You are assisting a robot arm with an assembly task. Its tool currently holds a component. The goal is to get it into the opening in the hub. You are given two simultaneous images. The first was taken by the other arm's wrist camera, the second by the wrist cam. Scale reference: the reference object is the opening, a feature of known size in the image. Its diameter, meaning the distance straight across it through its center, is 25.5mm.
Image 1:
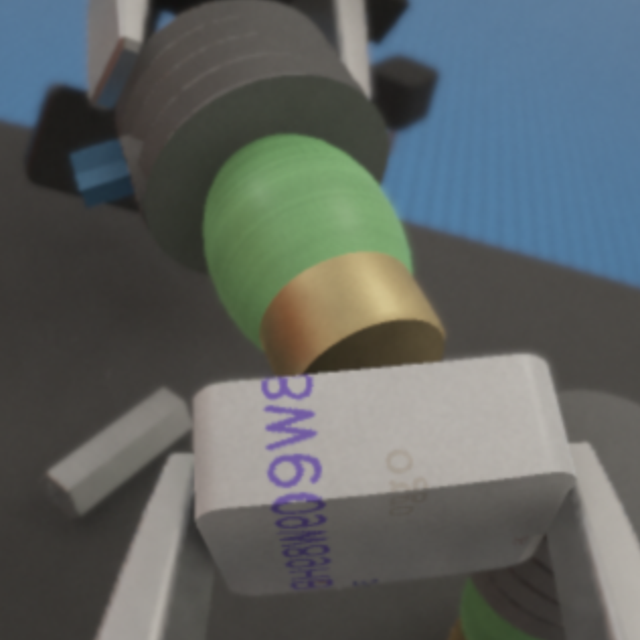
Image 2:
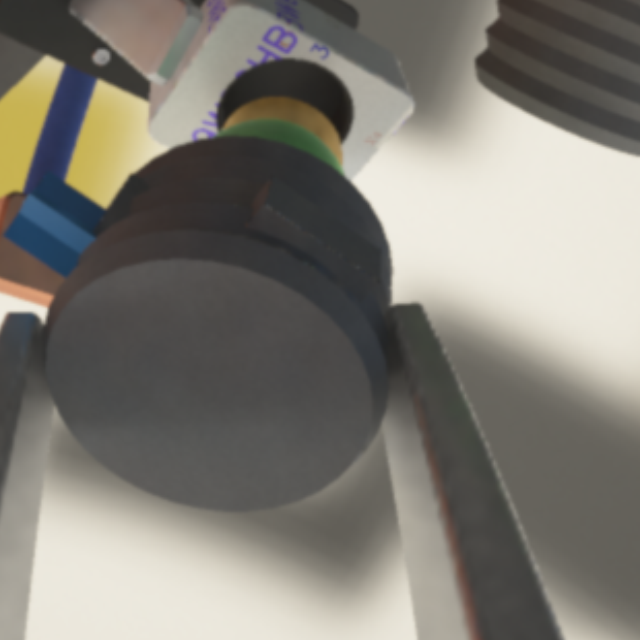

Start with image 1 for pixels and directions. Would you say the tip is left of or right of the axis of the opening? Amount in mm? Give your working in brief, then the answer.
Tip at (370, 375), opening at (374, 436)
Gap along the axis ≈ 7.7 mm
Pushed straight in, it lands at (377, 424)
Its miss has a component of 4.4 px right
Scale that way ≈ 7.38 px/mm
Offset = 4.4 / 7.38 = 0.6 mm
Final answer: Right, 0.6 mm
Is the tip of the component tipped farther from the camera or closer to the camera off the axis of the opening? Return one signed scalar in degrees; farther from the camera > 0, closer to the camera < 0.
-2
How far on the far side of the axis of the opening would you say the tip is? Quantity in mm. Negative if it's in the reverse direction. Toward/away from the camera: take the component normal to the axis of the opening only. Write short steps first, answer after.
Image 1: tip at (370, 375), opening at (374, 436)
Image 2: tip at (280, 153), opening at (285, 117)
Let g be the gap along the axis, d the offset away from image 1's camera, and s the offset to the right in image 1
s ≈ 0.6 mm
In image 1 it looks 8.4 mm out along the axis: 0.9 g - 0.43 d = 8.4
In image 2 it looks -2.0 mm across the axis (right is positive): 0.72 d + 0.69 s = -2.0
Solving: g = 7.7 mm, d = -3.4 mm
Final answer: -3.4
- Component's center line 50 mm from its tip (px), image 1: (256, 156)
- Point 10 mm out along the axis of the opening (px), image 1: (365, 373)
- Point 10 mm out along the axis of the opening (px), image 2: (289, 148)
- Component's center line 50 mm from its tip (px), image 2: (235, 301)
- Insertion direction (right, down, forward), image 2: [-0.01, -0.61, 0.79]
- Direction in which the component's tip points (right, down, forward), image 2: [0.20, -0.43, 0.88]
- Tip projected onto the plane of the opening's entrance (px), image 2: (277, 130)
